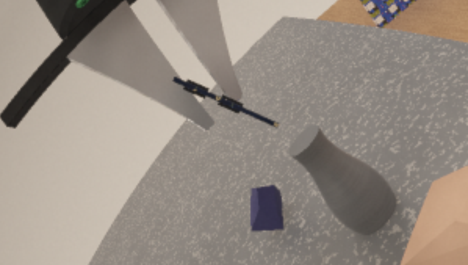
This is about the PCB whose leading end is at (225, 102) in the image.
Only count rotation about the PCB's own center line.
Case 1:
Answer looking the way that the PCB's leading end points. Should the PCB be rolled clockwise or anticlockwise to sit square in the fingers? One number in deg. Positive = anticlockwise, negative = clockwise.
24.4
